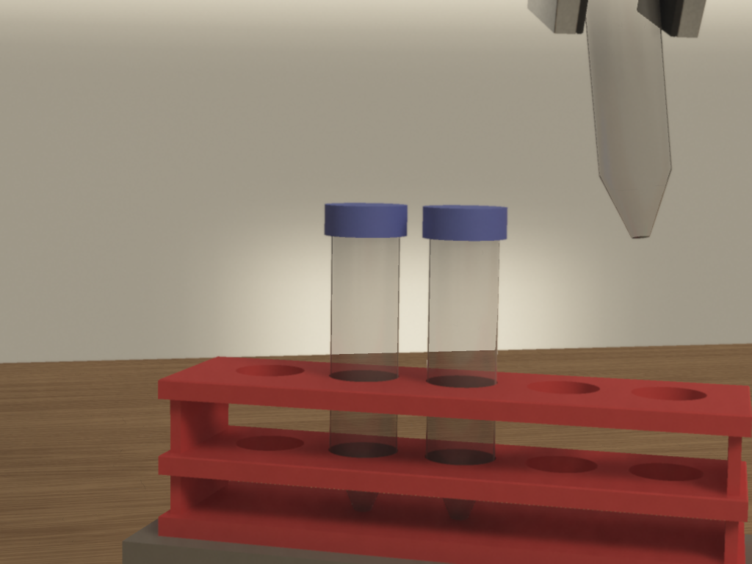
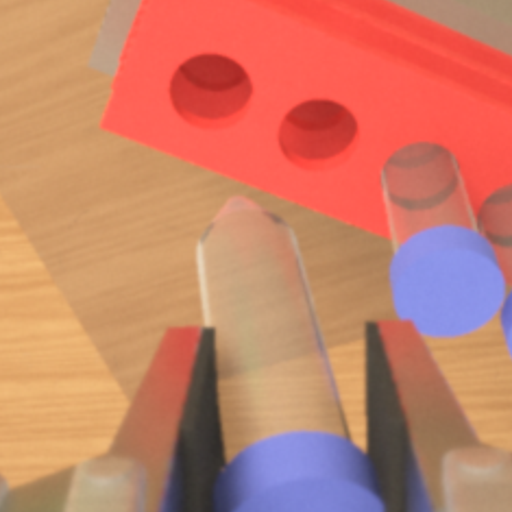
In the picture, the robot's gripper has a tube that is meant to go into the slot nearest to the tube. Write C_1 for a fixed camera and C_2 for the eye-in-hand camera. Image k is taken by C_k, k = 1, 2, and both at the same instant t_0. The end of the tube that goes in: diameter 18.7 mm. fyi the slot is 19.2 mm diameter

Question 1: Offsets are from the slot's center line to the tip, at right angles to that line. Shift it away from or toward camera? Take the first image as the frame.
Toward

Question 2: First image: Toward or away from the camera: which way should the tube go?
Toward the camera

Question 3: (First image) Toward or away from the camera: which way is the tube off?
Away from the camera

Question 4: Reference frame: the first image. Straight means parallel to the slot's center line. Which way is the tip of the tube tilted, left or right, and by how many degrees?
Right, 6 degrees

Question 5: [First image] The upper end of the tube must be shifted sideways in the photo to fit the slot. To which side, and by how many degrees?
Right, 6°

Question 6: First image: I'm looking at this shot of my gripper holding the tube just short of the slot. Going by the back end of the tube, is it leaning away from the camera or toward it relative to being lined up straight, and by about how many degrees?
Toward the camera, 4°

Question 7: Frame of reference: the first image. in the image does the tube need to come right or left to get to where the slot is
right
